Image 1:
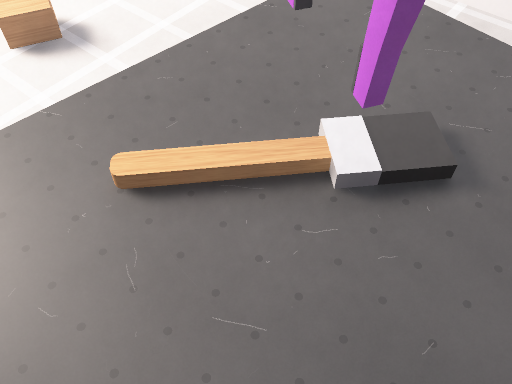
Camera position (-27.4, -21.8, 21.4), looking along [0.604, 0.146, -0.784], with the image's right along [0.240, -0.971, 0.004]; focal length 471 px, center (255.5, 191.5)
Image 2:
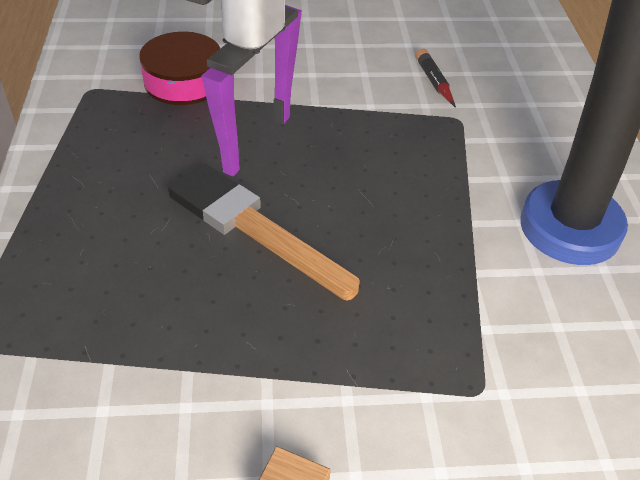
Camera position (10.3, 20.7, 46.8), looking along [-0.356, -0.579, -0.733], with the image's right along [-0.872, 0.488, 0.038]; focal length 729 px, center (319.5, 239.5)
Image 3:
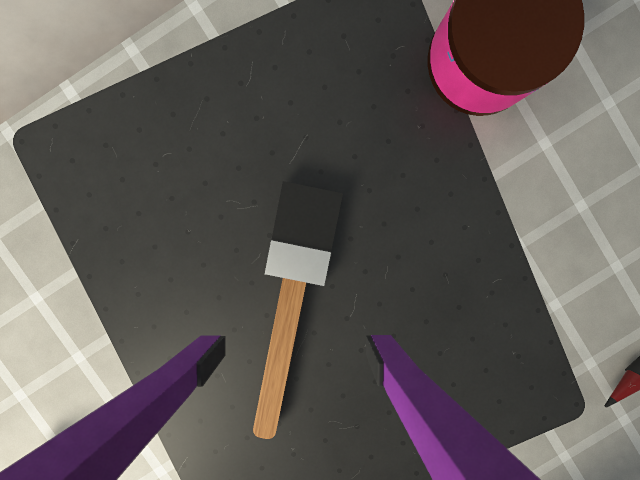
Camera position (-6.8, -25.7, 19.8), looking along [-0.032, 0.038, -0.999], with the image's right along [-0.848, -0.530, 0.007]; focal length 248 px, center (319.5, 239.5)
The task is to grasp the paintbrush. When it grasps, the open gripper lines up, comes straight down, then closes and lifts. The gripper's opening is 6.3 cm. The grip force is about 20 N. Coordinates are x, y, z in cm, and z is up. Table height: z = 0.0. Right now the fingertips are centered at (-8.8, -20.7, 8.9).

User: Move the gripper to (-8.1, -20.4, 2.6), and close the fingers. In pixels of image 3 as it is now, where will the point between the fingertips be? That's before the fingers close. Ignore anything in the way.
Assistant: (294, 301)

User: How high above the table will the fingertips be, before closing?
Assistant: 2.6 cm

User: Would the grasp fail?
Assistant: Yes.
